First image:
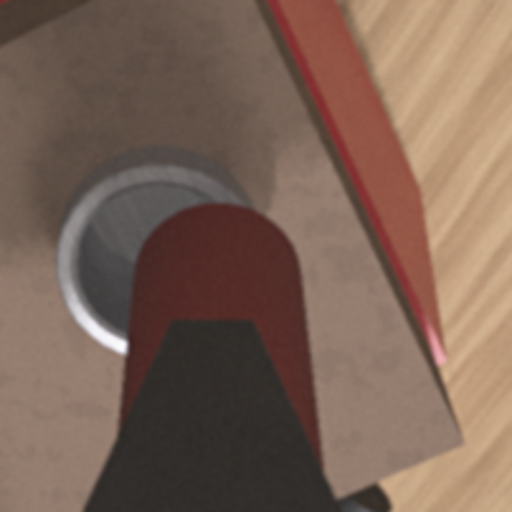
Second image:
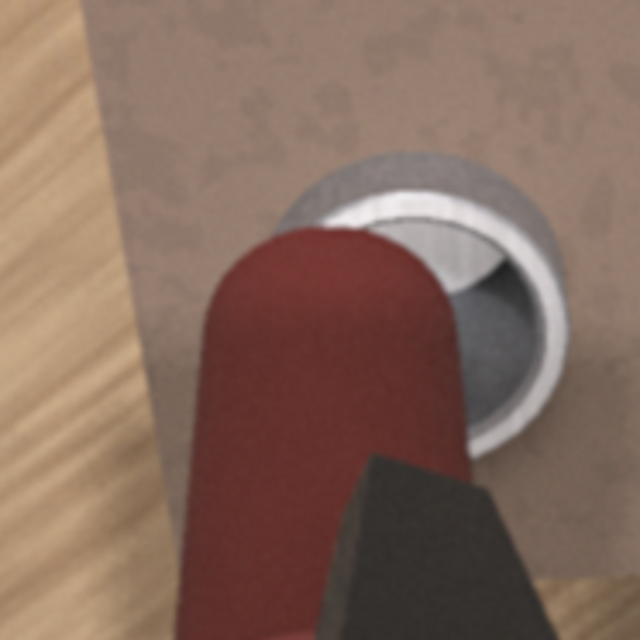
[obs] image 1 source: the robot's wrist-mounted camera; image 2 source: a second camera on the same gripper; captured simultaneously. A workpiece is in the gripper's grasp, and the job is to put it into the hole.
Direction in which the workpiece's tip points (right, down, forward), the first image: [0.01, -0.51, 0.86]

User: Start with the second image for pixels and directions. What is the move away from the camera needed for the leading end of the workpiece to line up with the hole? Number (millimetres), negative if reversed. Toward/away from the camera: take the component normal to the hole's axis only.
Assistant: 2.4
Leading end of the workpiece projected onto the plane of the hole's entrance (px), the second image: (332, 311)
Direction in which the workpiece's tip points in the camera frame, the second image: [0.00, -0.60, 0.80]
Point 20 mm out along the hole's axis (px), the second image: (411, 465)
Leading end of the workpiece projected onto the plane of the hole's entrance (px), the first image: (216, 266)
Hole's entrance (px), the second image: (412, 339)
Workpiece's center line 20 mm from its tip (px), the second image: (330, 467)
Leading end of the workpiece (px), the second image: (330, 342)
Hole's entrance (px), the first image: (159, 267)

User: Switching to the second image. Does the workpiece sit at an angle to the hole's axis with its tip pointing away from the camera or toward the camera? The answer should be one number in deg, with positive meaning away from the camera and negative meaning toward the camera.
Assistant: 1.5

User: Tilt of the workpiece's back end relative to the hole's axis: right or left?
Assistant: Right

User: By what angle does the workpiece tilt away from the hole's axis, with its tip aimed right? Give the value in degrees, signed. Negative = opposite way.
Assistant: -2.0
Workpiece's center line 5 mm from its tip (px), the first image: (217, 298)
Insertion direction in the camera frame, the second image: [0.04, -0.62, 0.79]
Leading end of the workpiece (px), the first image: (217, 281)
